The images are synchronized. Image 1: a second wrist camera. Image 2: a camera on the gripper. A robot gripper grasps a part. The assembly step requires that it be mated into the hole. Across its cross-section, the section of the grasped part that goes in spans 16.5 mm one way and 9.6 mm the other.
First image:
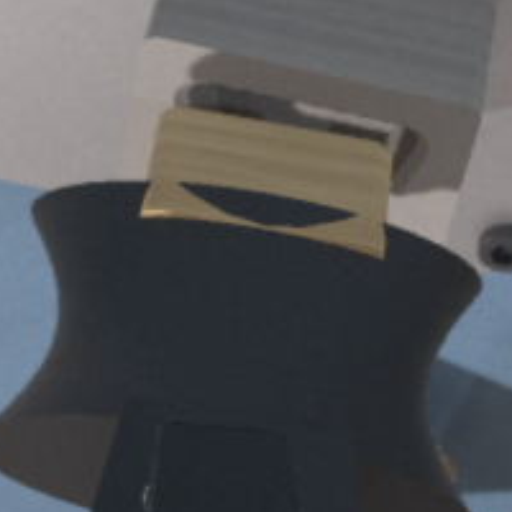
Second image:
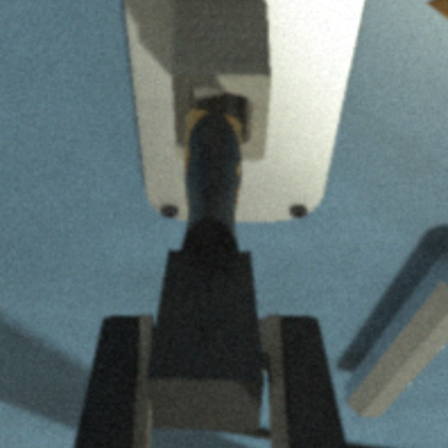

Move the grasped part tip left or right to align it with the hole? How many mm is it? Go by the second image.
right, 1.3 mm

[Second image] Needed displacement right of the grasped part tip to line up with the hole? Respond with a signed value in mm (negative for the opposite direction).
+1.3

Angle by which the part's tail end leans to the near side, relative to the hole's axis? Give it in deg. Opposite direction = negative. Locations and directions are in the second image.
+4

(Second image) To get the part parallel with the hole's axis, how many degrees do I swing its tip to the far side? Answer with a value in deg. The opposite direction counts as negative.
-4

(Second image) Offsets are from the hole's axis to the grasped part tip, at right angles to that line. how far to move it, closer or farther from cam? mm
closer, 1.6 mm

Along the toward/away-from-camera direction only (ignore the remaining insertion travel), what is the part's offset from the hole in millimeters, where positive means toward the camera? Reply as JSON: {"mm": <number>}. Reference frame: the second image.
{"mm": -1.6}

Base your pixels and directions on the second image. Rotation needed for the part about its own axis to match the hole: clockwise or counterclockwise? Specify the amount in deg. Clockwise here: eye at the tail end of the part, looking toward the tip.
0°
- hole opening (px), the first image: x=292, y=162
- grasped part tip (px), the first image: x=267, y=172
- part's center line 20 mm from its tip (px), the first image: x=240, y=373
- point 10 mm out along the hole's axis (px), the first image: x=271, y=257
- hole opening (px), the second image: x=221, y=121
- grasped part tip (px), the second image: x=214, y=139
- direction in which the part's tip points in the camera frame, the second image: [0.03, -0.83, 0.56]
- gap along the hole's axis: 3.0 mm
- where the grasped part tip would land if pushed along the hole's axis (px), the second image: x=214, y=126
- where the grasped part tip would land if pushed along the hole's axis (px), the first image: x=273, y=145

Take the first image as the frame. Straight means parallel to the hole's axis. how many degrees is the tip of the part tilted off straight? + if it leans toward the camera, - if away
-2°

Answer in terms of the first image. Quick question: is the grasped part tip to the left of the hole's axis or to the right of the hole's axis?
left

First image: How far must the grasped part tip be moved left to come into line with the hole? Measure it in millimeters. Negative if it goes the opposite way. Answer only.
-1.6

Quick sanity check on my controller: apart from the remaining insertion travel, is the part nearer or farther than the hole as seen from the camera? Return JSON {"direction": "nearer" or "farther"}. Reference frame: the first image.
{"direction": "nearer"}
